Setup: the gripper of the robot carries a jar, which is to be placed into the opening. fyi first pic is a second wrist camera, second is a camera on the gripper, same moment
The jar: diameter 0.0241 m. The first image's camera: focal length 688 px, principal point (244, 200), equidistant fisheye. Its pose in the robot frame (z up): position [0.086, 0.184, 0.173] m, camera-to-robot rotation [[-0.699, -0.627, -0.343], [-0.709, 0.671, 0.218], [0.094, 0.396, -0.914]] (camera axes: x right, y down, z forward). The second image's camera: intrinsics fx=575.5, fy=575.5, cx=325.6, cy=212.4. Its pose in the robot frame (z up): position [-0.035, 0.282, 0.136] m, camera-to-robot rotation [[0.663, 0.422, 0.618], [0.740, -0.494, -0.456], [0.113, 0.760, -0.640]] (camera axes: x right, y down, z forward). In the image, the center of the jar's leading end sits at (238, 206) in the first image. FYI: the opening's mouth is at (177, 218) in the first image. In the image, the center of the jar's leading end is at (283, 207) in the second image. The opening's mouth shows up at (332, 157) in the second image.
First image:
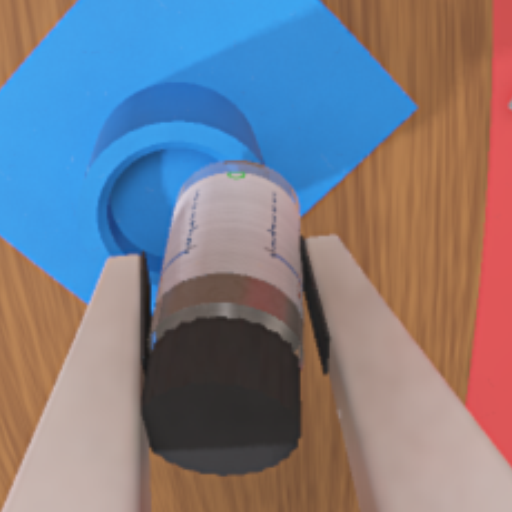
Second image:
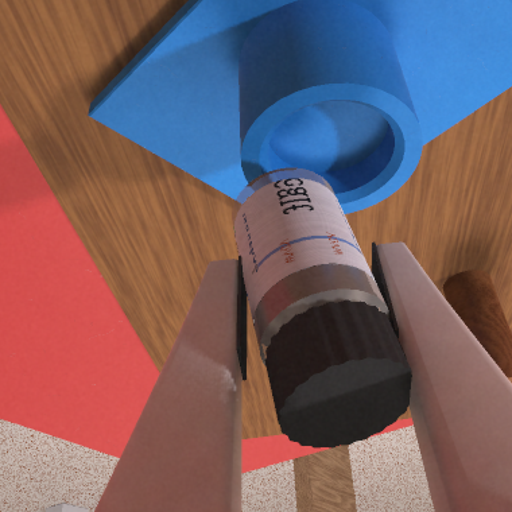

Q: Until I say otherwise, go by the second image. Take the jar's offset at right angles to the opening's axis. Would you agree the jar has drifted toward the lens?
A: No

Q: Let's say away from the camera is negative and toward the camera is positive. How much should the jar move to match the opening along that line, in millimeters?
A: +4.9 mm

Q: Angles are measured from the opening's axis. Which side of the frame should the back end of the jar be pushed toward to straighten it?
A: Left

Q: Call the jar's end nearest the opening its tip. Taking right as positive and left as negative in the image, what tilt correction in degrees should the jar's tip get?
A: 9.0°

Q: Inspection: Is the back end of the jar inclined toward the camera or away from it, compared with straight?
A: The back end is inclined 11.3° toward the camera.

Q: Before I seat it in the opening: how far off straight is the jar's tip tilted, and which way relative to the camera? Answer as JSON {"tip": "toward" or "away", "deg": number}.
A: {"tip": "away", "deg": 11.3}

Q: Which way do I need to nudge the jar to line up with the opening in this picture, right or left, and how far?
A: Right, 12.8 mm

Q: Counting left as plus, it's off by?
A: 12.8 mm
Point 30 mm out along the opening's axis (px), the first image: (178, 291)
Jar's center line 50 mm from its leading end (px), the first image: (220, 413)
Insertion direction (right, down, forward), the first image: [-0.09, -0.40, 0.91]
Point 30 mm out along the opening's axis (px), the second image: (350, 262)
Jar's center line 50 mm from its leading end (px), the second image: (343, 386)
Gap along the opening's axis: 9.1 mm
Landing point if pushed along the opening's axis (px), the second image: (280, 178)
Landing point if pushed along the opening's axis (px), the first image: (234, 188)
